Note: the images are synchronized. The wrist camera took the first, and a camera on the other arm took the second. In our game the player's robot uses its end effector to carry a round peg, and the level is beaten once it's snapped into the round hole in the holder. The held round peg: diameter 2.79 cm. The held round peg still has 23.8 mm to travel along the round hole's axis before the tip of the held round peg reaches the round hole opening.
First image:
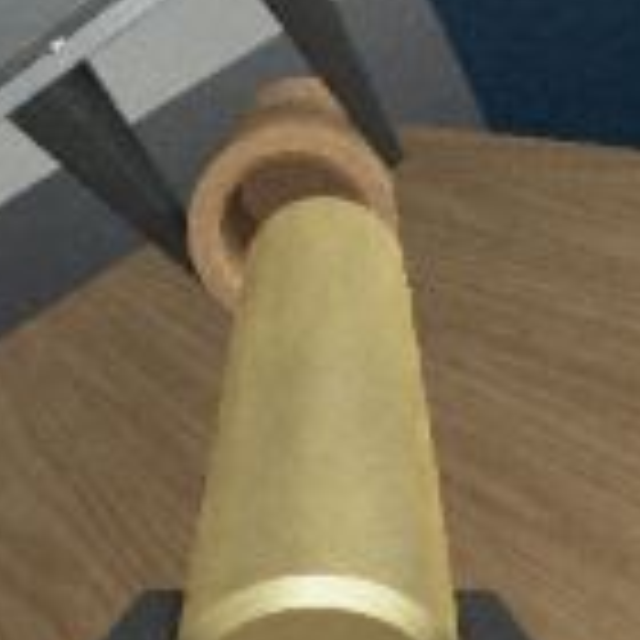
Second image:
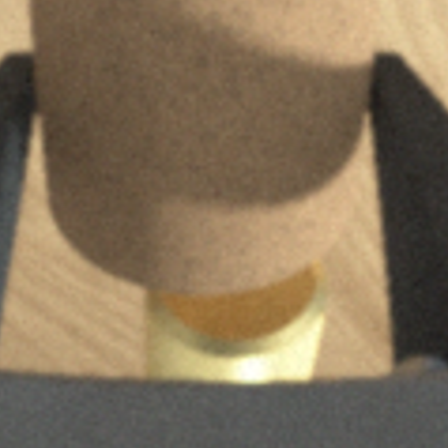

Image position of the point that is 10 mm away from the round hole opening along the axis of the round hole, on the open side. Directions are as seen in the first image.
[289, 246]
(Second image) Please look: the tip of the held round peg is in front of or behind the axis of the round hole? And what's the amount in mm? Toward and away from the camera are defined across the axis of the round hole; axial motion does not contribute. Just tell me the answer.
Behind, 4.2 mm
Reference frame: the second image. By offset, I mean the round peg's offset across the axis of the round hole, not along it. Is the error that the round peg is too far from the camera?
Yes
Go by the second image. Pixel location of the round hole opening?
[201, 184]
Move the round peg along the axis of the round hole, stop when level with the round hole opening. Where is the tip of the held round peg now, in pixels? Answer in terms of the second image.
[243, 165]
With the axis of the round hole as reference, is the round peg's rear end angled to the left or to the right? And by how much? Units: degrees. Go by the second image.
Left, 2°
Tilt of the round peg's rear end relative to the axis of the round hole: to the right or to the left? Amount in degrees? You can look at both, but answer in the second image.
Left, 2°
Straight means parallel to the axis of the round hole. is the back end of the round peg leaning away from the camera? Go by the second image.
yes
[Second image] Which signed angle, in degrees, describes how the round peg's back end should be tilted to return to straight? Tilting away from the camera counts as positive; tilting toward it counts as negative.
-5°
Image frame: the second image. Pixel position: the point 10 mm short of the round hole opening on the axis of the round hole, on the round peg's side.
[200, 235]
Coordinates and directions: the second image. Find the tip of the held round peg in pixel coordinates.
[237, 278]
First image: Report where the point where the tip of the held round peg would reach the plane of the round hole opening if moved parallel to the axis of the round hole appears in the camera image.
[327, 234]
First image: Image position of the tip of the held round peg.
[324, 268]
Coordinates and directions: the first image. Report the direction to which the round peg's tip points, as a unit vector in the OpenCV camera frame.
[0.11, -0.30, 0.95]
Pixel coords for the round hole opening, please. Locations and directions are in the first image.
[291, 232]
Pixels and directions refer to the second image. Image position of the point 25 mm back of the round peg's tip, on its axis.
[227, 363]
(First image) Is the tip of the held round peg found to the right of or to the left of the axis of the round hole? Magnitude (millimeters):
Right, 7.0 mm
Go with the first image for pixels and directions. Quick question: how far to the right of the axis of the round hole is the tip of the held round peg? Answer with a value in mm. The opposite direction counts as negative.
7.0
